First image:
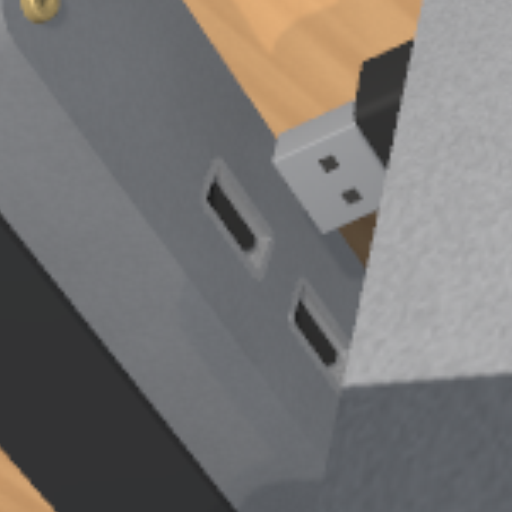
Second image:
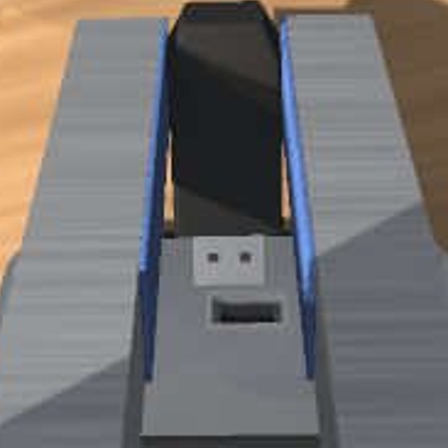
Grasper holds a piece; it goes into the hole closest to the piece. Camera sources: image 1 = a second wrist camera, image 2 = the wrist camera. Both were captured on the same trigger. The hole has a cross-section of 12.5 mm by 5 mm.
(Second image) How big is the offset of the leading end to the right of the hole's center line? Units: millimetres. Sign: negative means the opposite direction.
-2.8
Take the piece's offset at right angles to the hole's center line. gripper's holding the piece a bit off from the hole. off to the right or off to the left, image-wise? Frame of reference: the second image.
to the left
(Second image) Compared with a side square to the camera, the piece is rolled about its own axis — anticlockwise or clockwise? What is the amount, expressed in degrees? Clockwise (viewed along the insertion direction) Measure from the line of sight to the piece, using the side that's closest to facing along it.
0 degrees
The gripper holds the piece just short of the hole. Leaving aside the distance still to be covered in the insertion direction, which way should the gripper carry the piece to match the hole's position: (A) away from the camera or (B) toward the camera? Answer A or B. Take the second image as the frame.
A
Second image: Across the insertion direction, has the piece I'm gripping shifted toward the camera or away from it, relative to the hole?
It has shifted toward the camera.
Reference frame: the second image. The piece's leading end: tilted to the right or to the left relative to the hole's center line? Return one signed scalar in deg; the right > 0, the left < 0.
1
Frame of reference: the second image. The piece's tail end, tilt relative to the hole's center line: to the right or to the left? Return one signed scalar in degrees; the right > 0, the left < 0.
-1
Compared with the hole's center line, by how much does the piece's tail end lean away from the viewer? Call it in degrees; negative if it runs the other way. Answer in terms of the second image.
5
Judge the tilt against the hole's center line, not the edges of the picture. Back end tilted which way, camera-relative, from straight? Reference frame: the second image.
Away from the camera.
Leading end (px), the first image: (299, 184)
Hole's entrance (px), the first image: (238, 218)
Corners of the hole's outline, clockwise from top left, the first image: (218, 165), (269, 237), (258, 273), (205, 198)
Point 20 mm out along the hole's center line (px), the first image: (385, 163)
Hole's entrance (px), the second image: (246, 309)
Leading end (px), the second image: (230, 274)
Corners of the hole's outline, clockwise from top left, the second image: (211, 296), (281, 295), (283, 322), (211, 323)
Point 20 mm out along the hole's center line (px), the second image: (246, 221)
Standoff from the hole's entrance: 10.5 mm
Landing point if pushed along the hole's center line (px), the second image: (230, 319)
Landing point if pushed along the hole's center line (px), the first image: (222, 213)
